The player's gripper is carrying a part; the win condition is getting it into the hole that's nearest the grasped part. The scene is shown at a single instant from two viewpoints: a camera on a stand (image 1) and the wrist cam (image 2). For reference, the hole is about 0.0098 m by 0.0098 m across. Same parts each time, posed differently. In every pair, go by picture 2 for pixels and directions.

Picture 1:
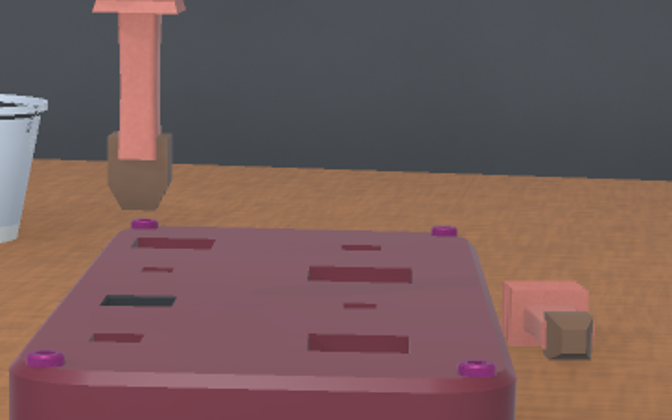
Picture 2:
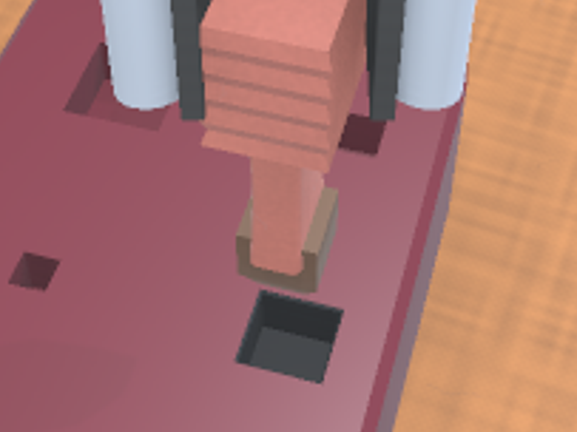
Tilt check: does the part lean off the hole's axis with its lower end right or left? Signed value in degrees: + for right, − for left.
0

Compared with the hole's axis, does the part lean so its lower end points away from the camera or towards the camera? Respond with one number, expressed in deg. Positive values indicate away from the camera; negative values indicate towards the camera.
0

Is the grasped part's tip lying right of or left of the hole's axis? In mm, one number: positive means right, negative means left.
0

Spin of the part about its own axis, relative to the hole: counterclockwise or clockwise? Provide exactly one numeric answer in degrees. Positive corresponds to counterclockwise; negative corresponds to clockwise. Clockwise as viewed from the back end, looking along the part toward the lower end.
0

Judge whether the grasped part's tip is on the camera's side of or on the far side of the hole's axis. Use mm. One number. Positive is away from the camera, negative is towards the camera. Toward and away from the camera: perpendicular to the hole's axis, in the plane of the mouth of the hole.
0

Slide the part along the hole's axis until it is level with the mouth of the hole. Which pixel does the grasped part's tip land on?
(287, 338)

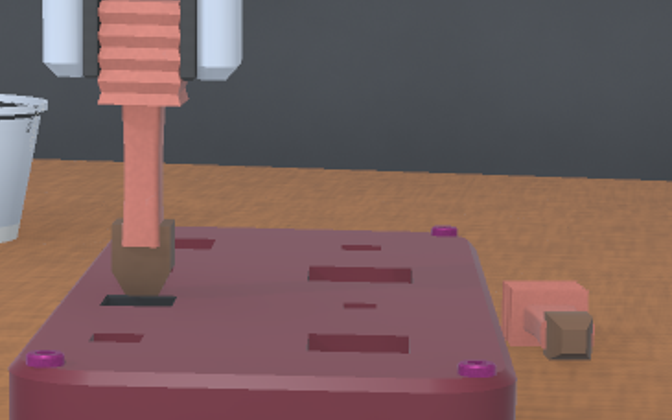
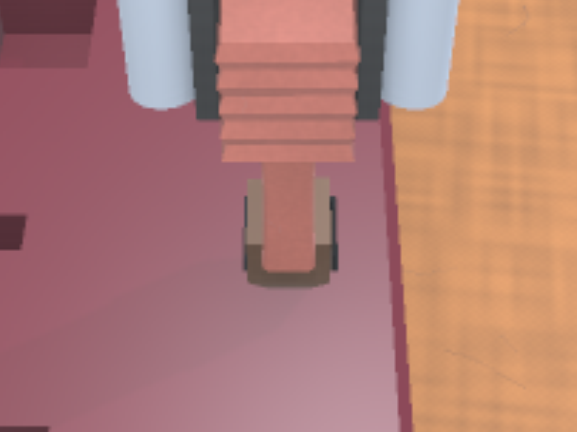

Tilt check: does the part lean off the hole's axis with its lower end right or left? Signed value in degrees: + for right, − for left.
0

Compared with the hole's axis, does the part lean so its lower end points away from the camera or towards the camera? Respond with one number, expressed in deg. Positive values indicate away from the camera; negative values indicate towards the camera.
0

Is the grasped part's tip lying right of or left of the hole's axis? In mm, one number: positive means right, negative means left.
0

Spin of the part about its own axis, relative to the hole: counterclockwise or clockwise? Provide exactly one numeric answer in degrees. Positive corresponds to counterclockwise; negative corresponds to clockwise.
0

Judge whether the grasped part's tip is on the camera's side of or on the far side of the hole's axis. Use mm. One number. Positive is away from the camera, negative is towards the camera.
-5

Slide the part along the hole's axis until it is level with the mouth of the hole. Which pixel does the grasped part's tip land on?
(289, 271)

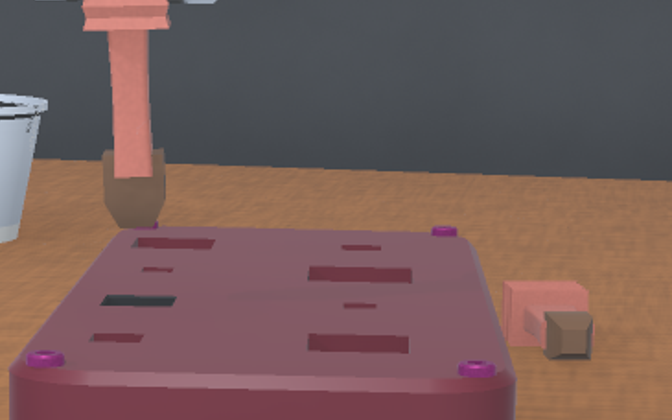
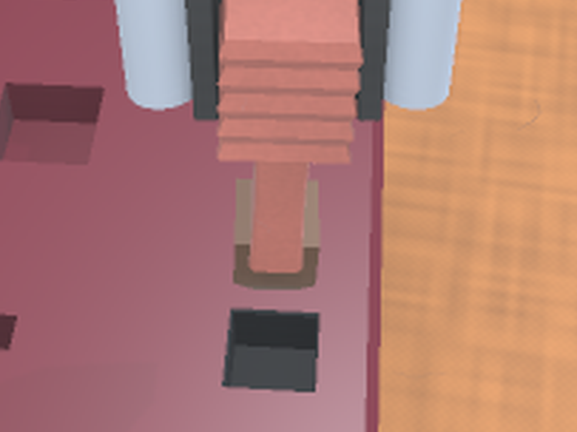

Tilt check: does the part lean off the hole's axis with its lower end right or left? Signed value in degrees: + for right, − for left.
-2

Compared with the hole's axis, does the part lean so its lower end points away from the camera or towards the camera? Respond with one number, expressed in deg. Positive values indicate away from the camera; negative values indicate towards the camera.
0

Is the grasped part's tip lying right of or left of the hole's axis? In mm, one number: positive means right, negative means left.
0

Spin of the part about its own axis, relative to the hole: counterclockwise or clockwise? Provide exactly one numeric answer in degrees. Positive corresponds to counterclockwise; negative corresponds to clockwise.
4

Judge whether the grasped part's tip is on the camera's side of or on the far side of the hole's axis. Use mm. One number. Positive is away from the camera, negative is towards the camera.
3

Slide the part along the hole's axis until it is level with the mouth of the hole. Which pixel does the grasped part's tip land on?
(274, 328)

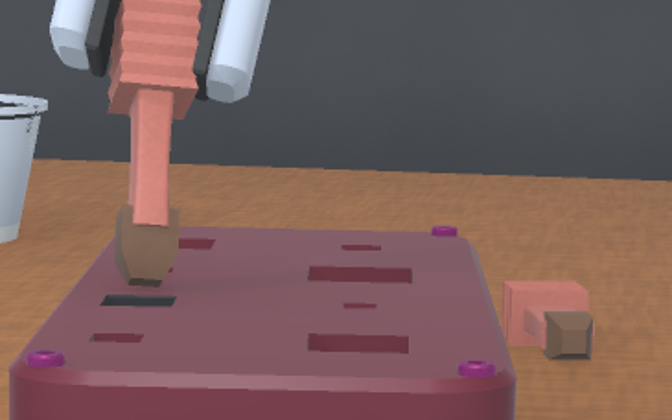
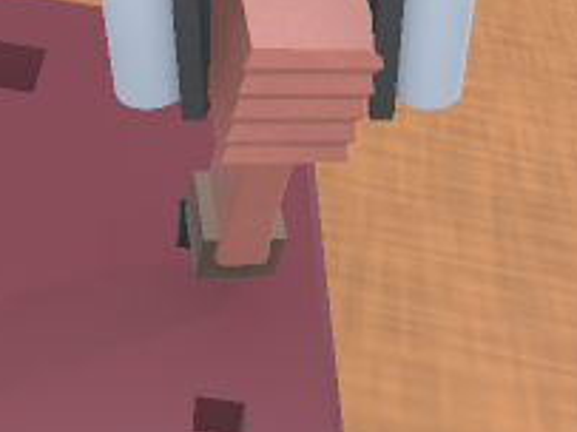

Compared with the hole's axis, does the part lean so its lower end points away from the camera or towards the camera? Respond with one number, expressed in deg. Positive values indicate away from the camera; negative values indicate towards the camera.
22

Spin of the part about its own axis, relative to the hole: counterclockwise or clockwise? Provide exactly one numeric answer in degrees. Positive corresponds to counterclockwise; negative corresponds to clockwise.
12

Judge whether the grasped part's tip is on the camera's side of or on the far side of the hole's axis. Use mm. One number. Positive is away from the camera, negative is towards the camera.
-9

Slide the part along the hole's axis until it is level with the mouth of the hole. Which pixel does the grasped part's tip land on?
(221, 271)

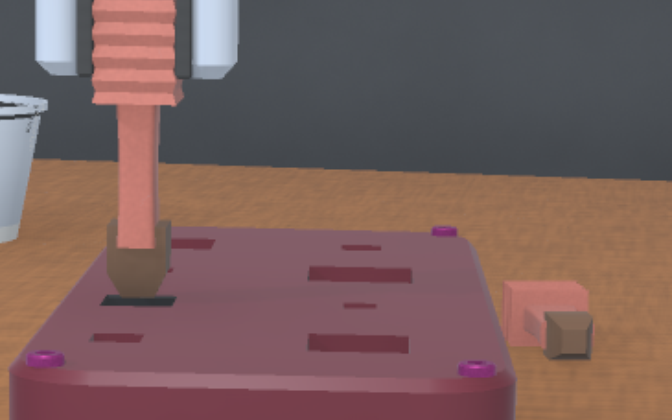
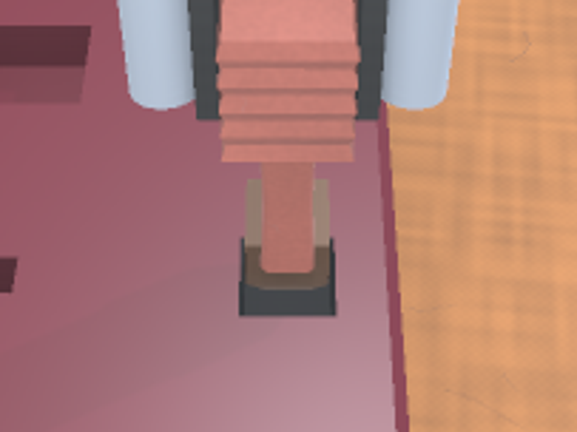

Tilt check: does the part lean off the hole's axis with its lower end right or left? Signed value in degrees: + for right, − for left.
0

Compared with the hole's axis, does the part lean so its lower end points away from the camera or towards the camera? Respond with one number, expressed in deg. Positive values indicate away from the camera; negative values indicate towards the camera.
0

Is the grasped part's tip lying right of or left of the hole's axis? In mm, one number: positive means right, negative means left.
0

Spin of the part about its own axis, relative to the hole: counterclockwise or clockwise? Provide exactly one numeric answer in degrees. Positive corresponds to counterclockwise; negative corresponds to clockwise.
0

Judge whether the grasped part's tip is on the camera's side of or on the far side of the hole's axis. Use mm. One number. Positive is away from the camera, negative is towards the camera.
0

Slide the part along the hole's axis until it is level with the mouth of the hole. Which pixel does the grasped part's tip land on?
(287, 276)

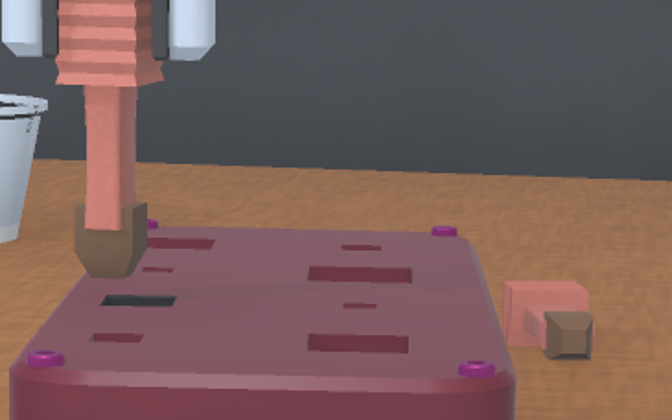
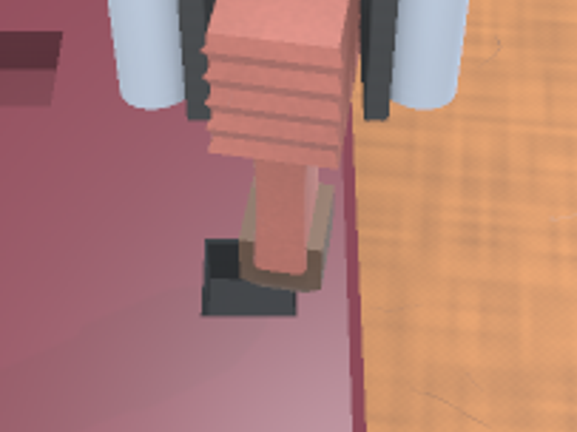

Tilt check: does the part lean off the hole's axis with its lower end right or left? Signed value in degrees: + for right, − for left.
0

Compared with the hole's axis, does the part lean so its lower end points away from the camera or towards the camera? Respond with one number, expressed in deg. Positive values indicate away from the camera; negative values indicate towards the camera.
0

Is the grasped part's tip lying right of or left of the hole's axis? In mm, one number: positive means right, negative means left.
4

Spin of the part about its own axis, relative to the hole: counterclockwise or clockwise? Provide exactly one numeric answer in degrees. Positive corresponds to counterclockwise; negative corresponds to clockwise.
-9

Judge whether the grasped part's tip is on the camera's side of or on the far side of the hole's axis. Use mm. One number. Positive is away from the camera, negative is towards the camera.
-2

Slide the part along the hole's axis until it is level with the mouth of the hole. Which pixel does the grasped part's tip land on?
(287, 288)
